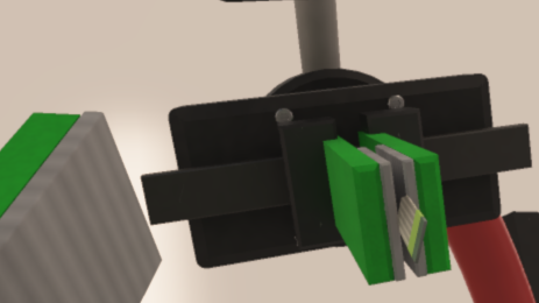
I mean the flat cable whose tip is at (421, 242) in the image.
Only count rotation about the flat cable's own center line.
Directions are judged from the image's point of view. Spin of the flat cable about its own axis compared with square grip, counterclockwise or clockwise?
Clockwise
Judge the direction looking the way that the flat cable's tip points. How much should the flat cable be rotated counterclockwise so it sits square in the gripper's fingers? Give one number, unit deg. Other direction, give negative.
-19
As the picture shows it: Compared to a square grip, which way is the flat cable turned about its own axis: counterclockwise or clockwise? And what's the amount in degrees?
19 degrees clockwise
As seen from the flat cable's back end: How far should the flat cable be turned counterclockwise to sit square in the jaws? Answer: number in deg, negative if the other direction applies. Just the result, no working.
-19
